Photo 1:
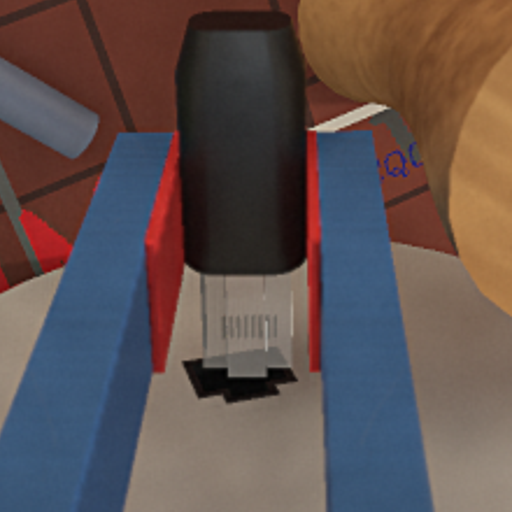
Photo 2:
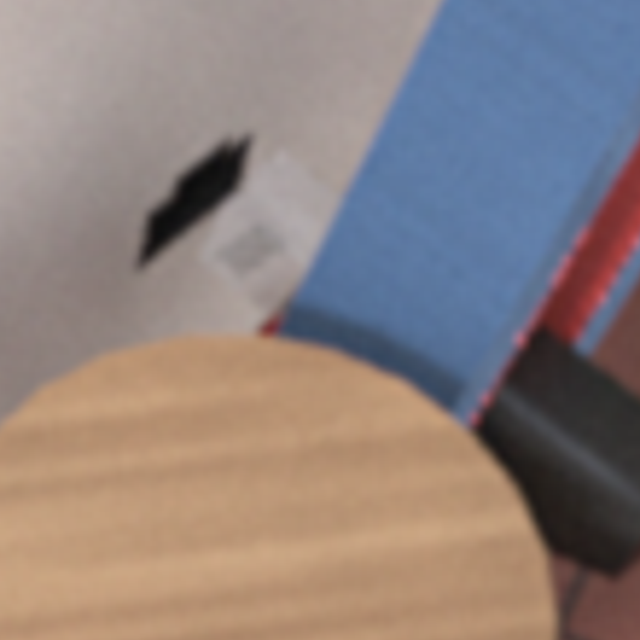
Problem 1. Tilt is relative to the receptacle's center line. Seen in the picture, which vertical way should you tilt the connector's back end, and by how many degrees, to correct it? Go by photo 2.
Down, 2°
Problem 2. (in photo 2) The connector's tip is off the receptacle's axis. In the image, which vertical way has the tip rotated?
Down
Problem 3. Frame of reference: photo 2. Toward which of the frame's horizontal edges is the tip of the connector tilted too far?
Toward the bottom edge
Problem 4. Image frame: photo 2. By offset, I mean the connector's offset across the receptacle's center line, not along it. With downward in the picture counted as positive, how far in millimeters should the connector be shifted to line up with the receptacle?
+2.4 mm
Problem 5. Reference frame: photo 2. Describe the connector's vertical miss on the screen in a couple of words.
Too far up
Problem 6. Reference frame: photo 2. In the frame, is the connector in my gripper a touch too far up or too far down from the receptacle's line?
up
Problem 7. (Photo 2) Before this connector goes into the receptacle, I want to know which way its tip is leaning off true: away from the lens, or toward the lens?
Toward the lens
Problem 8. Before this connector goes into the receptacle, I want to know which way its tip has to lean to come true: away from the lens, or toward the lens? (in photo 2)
Away from the lens
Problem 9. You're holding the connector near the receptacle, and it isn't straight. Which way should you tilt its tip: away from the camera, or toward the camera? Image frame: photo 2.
away
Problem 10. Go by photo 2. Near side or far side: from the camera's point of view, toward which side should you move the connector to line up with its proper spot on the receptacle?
Far side
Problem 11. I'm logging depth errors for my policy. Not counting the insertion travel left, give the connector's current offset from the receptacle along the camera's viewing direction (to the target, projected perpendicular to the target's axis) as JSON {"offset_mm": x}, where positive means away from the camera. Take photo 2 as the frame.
{"offset_mm": -3.7}
